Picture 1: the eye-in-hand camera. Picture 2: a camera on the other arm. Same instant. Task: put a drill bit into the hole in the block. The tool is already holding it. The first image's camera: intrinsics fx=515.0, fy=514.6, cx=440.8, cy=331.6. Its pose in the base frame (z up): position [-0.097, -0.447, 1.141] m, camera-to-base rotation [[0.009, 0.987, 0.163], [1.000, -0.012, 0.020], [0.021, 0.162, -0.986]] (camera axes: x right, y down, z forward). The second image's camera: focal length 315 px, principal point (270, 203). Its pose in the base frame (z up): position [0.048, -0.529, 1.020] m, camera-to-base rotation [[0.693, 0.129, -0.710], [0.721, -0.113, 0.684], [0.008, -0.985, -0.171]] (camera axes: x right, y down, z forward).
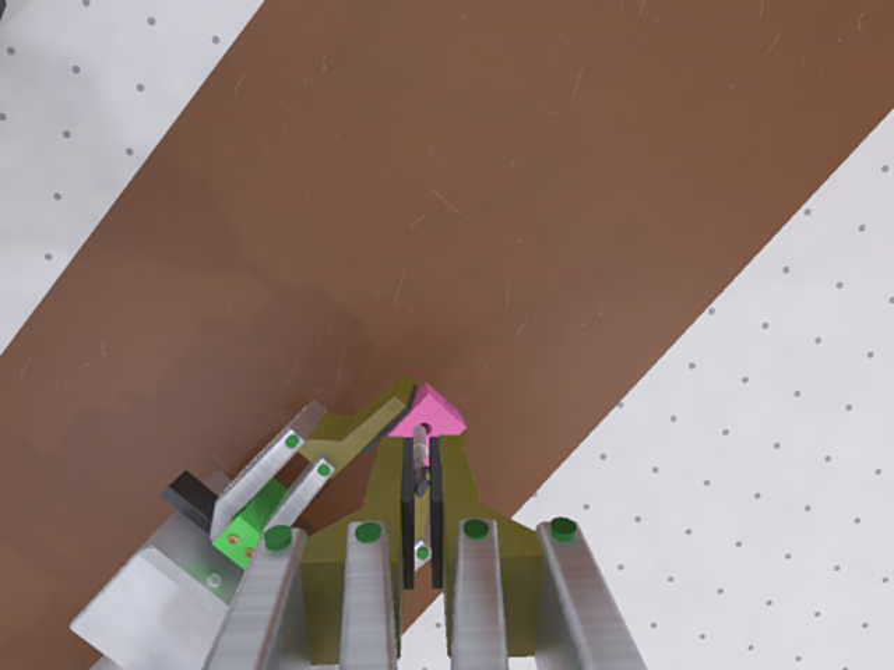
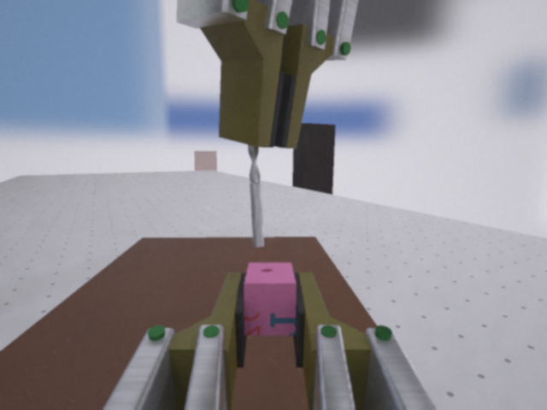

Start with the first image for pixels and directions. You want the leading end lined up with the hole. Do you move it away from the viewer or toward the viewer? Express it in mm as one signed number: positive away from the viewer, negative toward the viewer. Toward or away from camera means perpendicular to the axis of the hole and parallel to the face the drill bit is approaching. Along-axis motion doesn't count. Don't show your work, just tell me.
2.3
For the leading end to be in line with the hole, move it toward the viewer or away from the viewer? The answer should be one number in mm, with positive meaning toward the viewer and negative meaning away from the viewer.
-2.3
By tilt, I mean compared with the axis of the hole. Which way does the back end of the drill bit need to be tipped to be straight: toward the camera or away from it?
The back end needs to be tipped away from the camera.
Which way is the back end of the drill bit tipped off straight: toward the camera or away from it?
The back end is tipped toward the camera.
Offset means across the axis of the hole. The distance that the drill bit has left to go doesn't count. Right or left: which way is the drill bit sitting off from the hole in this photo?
left
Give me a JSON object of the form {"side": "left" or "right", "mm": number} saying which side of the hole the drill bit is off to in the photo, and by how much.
{"side": "left", "mm": 1.9}
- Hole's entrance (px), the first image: (424, 429)
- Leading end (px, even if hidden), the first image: (418, 431)
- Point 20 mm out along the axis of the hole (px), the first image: (426, 448)
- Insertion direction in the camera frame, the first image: [-0.06, -0.11, 0.99]
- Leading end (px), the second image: (258, 246)
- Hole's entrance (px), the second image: (266, 269)
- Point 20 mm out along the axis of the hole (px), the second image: (266, 218)
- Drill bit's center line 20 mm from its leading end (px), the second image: (255, 194)
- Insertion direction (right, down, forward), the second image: [0.00, 0.99, 0.10]
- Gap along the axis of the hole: 9.0 mm
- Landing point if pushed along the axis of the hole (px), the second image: (258, 269)
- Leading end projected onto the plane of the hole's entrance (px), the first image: (418, 423)
